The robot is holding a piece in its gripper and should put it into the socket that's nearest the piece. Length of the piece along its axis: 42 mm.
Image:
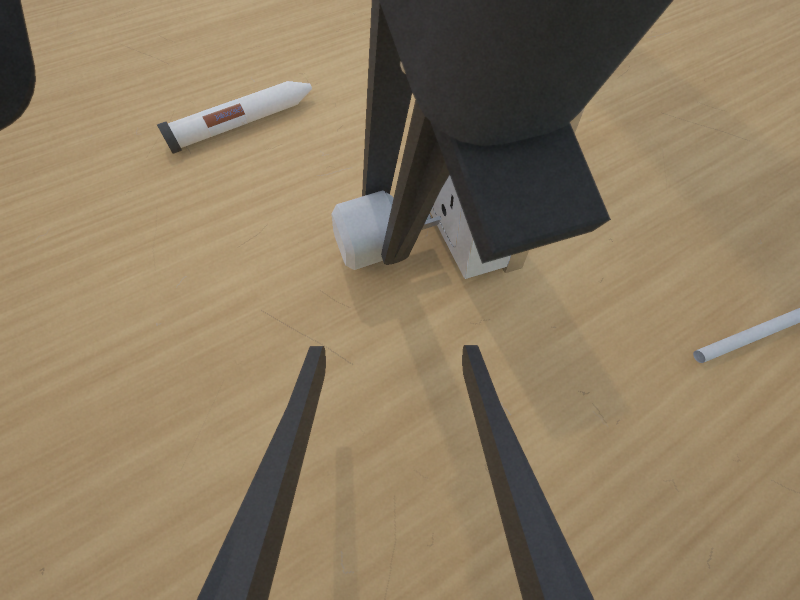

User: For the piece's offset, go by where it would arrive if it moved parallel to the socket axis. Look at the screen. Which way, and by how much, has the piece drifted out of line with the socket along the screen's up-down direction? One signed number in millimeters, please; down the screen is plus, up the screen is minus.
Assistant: +3 mm

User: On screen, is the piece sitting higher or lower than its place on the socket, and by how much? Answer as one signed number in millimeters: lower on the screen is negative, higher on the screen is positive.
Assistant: -3 mm

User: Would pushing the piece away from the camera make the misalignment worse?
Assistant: Yes

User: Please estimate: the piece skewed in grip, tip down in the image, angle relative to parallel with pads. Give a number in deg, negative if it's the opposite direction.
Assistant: -3

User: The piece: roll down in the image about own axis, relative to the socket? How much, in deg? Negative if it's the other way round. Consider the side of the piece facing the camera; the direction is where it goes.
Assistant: 21

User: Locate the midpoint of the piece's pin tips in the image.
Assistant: (432, 211)

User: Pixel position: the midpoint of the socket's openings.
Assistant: (444, 200)

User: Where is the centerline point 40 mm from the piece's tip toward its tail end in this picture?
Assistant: (344, 239)

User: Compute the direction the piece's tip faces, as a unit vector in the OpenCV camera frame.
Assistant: [0.93, -0.33, 0.17]

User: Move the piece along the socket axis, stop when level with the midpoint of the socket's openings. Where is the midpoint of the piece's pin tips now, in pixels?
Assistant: (442, 208)

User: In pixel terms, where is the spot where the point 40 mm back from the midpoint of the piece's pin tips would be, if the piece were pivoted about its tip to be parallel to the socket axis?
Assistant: (342, 235)
